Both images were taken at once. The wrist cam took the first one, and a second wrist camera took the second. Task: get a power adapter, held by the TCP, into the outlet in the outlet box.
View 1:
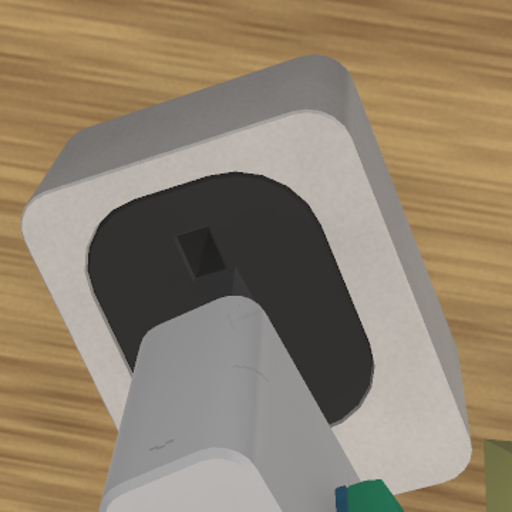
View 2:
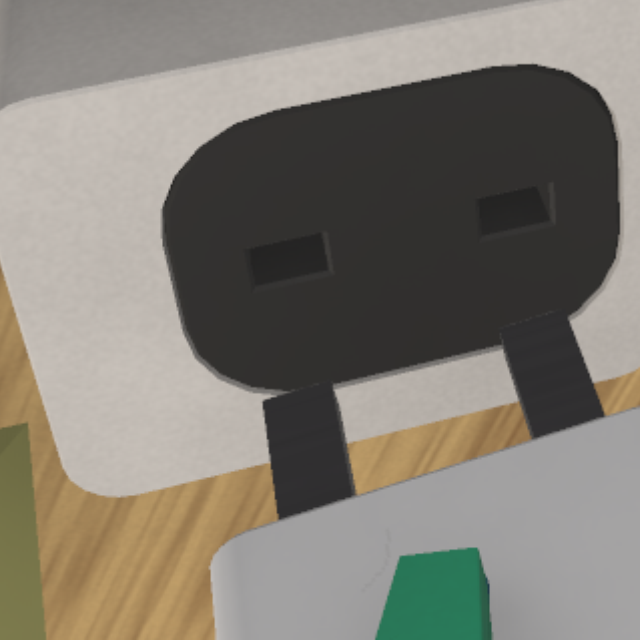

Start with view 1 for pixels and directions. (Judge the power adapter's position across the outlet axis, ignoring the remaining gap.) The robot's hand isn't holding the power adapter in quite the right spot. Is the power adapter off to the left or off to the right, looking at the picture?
It's off to the right.
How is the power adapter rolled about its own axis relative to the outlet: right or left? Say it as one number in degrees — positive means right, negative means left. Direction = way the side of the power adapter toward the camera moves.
-6
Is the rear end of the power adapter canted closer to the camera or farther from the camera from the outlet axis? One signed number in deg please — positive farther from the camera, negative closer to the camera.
-2
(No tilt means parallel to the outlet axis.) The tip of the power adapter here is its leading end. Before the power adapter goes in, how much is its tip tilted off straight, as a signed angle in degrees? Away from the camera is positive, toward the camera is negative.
+2°
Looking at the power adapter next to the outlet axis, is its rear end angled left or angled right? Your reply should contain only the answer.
Right
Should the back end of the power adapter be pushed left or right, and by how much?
Left, 3°
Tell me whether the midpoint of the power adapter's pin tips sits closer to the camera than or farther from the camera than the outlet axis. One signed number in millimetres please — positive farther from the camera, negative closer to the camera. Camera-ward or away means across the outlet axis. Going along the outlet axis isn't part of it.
-2.3
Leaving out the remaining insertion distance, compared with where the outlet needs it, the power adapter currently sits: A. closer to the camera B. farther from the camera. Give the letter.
A
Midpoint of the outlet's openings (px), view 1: (230, 319)
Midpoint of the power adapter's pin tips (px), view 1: (270, 355)
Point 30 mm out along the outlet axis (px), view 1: (196, 480)
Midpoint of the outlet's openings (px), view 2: (404, 237)
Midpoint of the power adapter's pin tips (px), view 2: (418, 363)
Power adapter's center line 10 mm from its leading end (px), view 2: (441, 456)
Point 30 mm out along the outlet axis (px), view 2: (478, 498)
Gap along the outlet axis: 9.4 mm
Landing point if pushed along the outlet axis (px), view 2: (399, 291)
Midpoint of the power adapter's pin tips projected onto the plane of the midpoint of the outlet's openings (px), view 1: (276, 313)
